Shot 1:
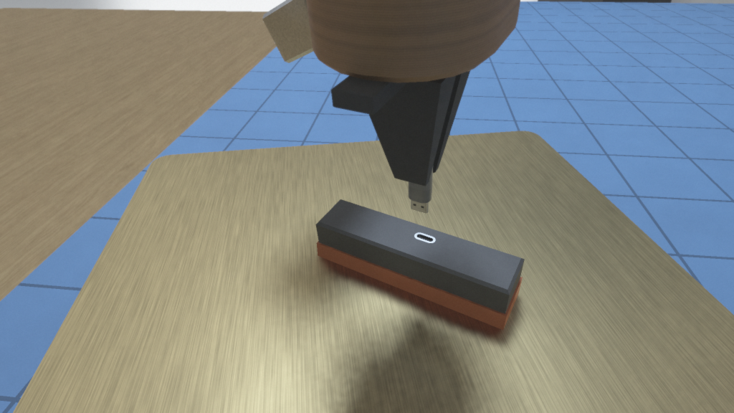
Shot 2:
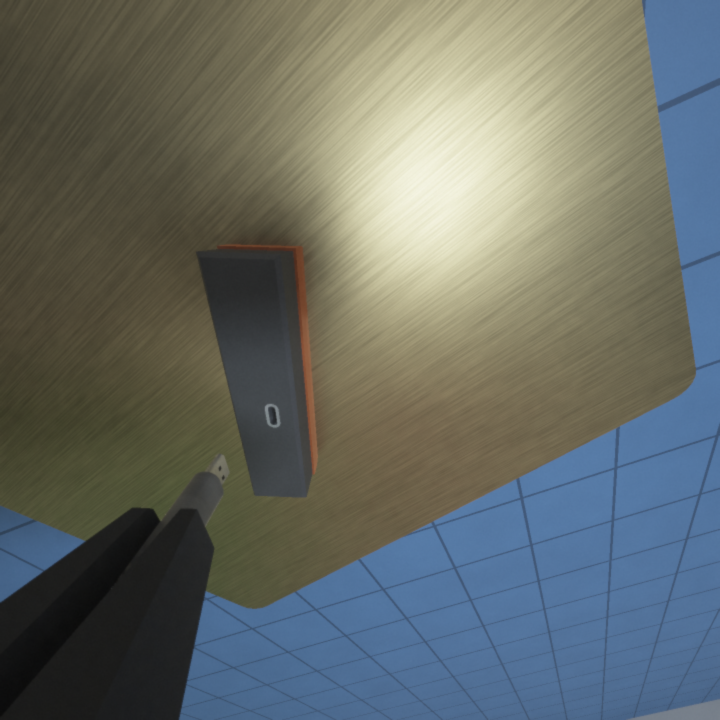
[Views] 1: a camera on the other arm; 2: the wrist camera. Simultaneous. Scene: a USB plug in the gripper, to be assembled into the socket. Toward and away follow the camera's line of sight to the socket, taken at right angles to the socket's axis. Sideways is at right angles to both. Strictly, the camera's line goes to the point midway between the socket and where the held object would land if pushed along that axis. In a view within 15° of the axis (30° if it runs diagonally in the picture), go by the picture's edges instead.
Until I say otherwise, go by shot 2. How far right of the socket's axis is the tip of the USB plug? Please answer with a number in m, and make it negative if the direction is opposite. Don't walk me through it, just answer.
-0.0057

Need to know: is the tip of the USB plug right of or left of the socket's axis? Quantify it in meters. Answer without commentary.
Left, 0.0057 m

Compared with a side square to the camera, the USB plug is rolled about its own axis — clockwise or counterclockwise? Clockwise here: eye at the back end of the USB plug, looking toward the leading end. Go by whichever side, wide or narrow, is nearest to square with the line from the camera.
Counterclockwise
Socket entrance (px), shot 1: (424, 237)
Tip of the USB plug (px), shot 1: (419, 210)
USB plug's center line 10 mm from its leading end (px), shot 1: (419, 192)
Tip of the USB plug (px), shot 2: (223, 463)
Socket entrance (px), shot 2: (272, 415)
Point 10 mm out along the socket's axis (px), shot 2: (262, 434)
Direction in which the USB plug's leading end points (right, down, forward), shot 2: [0.03, -0.44, 0.90]
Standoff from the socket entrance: 0.0225 m
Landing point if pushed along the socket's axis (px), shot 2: (254, 414)
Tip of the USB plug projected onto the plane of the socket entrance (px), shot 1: (418, 246)

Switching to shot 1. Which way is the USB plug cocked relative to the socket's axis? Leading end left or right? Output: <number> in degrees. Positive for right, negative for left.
0
